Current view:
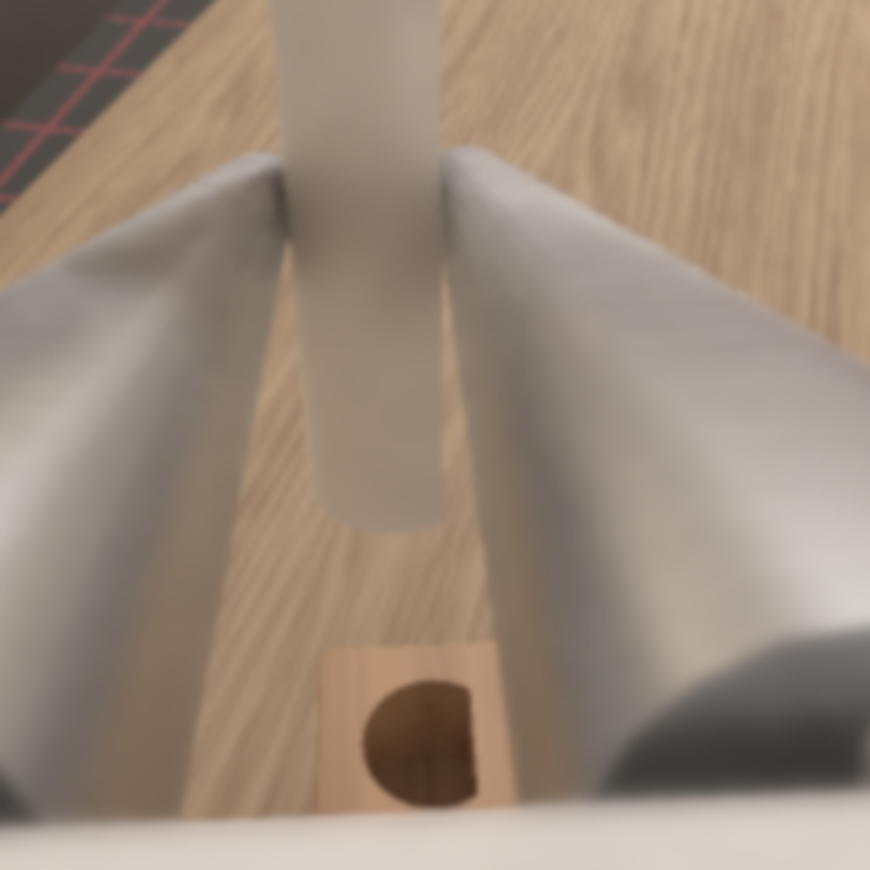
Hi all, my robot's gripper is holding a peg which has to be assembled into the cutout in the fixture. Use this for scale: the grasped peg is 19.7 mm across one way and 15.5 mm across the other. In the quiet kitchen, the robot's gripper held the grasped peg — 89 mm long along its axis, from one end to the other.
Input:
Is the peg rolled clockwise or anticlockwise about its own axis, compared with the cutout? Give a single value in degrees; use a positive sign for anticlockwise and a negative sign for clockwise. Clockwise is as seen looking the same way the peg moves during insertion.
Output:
0

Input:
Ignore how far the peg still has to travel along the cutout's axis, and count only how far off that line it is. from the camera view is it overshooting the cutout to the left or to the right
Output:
to the left

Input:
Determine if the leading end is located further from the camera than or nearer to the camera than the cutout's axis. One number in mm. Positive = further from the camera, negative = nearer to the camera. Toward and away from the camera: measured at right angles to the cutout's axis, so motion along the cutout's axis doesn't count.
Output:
-0.4
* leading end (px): (392, 470)
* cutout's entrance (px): (433, 741)
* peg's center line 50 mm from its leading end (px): (379, 96)
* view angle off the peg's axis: 45 degrees
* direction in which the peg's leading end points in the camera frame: [0.02, 0.85, 0.53]
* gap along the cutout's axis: 52.8 mm
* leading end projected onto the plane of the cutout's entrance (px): (402, 745)
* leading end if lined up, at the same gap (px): (429, 466)
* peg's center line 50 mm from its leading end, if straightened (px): (379, 96)
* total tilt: 0 degrees
